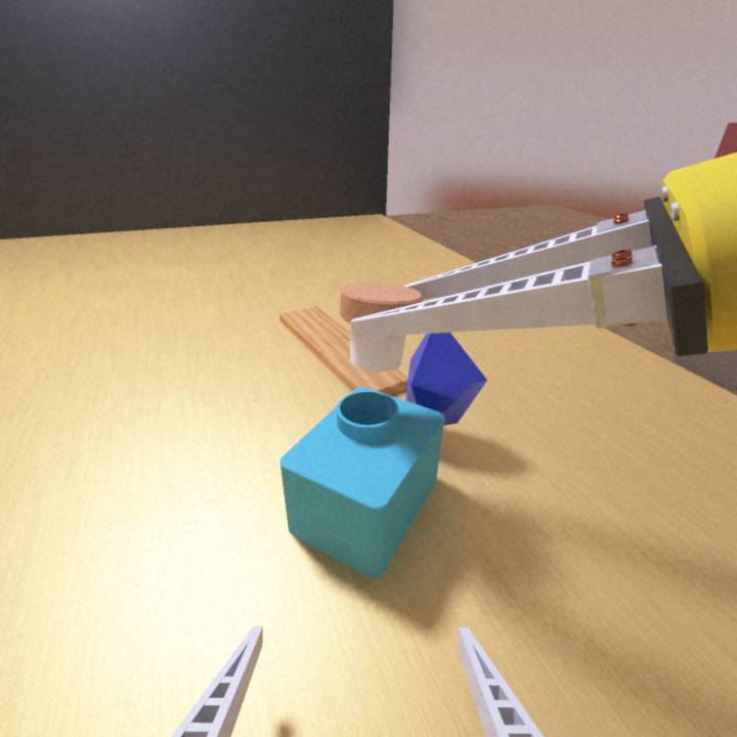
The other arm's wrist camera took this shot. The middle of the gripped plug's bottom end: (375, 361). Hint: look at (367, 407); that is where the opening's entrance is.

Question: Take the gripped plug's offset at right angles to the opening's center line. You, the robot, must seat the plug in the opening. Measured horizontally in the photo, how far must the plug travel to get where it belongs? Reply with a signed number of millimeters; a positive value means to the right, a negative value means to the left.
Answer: -3.6 mm
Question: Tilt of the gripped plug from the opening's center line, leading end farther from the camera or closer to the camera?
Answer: closer
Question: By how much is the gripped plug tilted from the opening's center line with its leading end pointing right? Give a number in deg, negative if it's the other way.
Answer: -3.3
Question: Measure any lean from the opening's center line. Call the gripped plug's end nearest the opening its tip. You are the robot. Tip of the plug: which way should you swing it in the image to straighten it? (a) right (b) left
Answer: a
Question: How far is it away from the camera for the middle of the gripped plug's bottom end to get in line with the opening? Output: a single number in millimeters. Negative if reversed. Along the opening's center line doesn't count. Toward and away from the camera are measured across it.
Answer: -8.9
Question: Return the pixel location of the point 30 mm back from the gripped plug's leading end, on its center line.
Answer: (381, 301)
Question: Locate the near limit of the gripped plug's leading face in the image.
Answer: (376, 371)
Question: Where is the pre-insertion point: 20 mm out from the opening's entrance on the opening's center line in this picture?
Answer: (368, 373)
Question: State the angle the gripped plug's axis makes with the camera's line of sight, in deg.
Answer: 67.3°
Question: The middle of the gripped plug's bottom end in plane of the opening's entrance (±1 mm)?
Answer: no
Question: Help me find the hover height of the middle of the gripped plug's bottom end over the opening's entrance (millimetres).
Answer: 21.5 mm
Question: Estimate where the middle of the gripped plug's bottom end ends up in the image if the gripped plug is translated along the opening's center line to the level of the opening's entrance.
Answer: (374, 397)
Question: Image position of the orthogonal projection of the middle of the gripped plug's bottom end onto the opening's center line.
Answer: (368, 370)
